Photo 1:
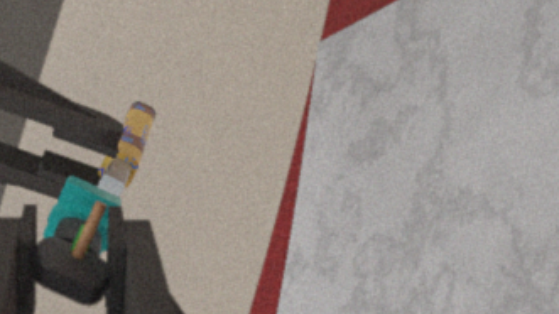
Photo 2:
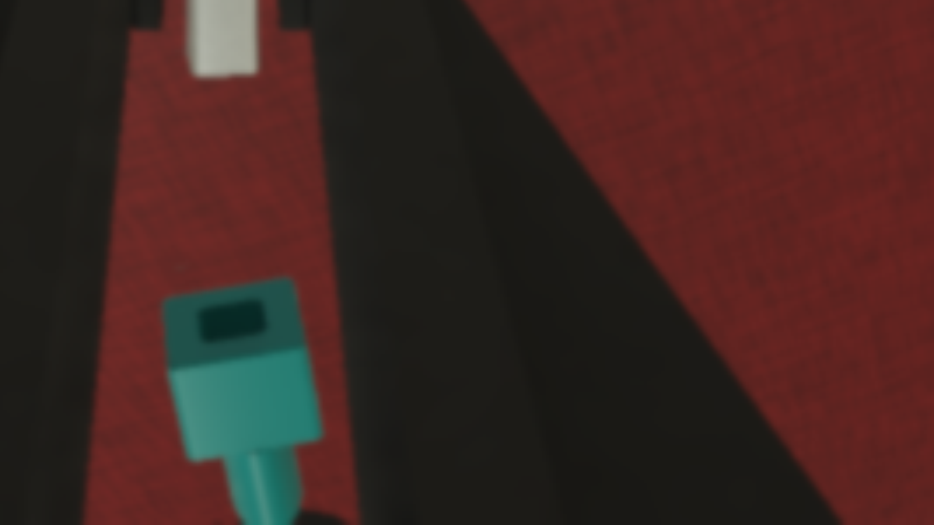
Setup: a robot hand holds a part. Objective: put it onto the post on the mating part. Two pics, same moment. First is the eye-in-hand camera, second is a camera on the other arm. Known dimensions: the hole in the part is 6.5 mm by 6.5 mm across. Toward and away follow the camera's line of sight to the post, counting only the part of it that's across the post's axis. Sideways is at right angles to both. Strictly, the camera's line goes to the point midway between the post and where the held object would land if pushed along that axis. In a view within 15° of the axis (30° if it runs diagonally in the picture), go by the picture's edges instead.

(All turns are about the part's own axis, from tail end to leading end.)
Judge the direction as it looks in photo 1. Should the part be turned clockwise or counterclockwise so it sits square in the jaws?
Counterclockwise
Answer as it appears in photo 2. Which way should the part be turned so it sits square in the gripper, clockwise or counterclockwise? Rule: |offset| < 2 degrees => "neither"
Clockwise
